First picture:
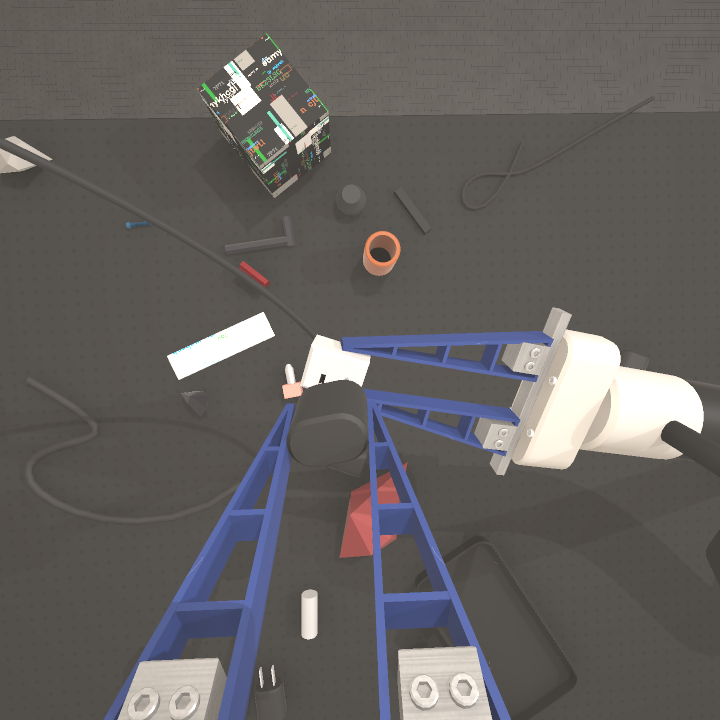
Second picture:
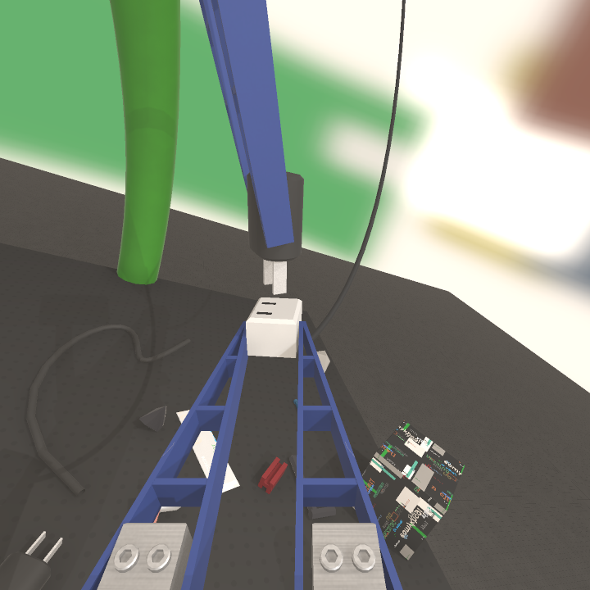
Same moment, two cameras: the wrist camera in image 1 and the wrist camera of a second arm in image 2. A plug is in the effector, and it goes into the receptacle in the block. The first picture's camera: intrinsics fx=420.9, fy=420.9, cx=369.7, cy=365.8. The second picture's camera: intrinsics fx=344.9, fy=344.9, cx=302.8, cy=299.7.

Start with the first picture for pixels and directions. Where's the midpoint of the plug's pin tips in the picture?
(335, 385)
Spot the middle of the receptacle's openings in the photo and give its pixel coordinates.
(333, 384)
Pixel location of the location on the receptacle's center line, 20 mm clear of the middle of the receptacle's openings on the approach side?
(328, 401)
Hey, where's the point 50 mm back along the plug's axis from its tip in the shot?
(327, 439)
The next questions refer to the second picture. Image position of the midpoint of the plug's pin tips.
(274, 288)
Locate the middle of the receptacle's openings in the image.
(266, 308)
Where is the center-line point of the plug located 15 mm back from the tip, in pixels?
(274, 258)
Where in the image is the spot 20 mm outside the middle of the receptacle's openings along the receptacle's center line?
(265, 269)
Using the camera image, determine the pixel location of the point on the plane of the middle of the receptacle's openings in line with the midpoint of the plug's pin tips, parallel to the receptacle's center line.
(274, 309)
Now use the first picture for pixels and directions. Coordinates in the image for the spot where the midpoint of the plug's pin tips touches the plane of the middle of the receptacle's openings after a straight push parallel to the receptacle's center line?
(337, 377)
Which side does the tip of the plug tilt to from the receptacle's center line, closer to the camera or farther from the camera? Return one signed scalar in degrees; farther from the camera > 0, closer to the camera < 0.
1
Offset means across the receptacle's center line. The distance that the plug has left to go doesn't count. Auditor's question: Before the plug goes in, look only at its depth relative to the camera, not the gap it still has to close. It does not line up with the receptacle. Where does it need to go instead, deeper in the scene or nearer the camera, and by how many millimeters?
Deeper in the scene, 4.3 mm
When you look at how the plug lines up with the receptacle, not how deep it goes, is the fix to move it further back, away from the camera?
Yes
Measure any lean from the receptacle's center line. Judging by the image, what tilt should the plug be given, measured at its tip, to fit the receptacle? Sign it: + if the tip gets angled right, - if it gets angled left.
3°
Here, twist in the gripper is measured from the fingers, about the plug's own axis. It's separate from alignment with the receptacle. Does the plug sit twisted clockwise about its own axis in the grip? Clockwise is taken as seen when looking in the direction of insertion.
no
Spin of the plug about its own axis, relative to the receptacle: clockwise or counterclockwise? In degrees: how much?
counterclockwise, 30°
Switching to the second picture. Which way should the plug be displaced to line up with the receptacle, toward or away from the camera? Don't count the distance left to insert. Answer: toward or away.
away
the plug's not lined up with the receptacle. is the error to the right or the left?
to the right
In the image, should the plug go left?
Yes
